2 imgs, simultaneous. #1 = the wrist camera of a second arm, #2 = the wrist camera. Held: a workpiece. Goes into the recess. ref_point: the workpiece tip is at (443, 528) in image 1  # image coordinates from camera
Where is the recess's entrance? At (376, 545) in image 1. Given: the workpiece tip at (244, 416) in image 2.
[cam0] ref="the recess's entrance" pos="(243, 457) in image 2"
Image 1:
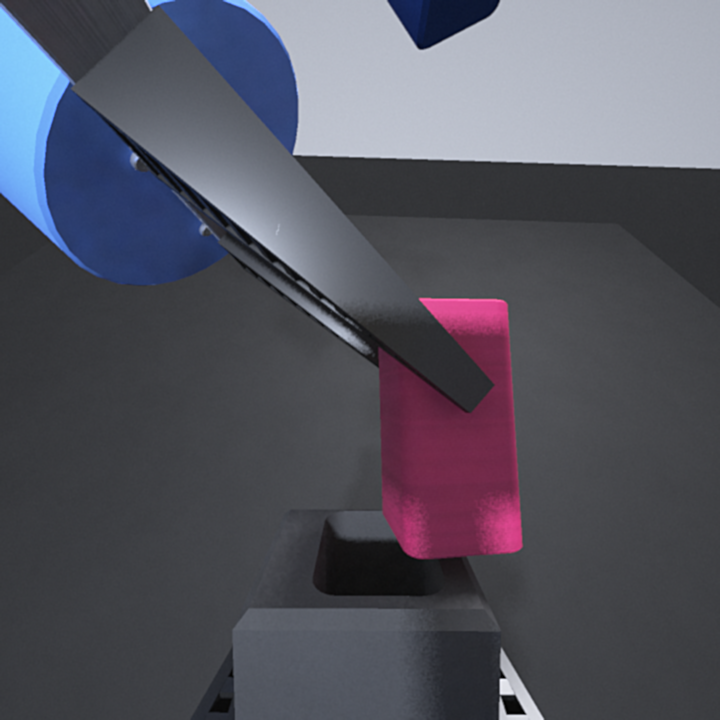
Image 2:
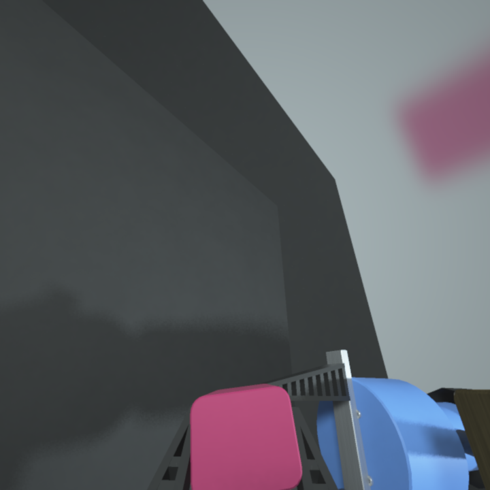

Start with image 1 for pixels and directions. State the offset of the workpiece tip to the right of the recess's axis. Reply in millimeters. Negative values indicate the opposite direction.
16.5
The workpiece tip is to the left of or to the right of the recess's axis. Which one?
right
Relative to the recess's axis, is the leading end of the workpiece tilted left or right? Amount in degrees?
right, 2°
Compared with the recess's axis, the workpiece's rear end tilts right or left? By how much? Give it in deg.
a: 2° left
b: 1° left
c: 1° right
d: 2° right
a
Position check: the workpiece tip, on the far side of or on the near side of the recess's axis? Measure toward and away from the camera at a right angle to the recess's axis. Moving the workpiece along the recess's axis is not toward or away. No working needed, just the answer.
far side
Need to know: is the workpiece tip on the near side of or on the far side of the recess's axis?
far side
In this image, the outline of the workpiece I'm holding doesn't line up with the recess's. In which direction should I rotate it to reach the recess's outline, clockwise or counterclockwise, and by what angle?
Clockwise, 8°.
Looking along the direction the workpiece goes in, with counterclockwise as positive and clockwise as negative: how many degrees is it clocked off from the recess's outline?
8°
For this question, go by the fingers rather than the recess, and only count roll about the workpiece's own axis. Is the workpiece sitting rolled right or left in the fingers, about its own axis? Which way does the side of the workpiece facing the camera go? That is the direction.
right
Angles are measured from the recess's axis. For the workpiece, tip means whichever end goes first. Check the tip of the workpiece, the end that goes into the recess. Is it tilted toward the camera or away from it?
Toward the camera
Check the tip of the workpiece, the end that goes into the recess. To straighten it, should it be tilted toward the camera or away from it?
Away from it
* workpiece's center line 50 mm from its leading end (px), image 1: (435, 330)
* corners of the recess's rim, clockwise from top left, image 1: (326, 511), (422, 511), (450, 596), (308, 595)
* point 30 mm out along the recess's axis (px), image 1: (376, 426)
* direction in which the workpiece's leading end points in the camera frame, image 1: [0.02, 0.99, -0.10]
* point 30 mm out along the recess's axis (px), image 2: (256, 477)
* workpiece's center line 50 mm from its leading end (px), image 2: (243, 437)
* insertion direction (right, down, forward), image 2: [-0.17, 0.48, 0.86]
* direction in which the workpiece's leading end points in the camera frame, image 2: [0.00, 0.48, 0.88]
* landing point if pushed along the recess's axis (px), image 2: (243, 415)
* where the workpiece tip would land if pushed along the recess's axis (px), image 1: (443, 543)
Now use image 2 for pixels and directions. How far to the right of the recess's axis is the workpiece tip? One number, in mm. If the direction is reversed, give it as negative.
-0.5
